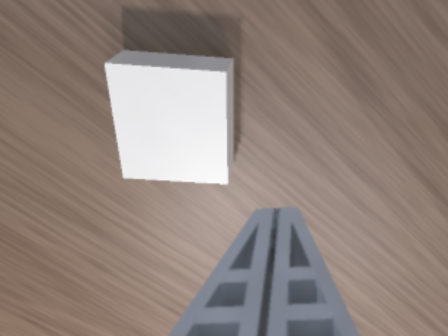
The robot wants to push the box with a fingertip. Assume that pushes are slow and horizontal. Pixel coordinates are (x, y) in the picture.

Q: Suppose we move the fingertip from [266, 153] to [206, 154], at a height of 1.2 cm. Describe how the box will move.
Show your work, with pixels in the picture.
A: In the picture, it goes mostly left.
The center of mass is at [177, 119].
The push's line passes below the center of mass.
Pushing left, below the center of mass, turns it clockwise.
Answer: It slides, and turns clockwise by about 20° (seen from above).
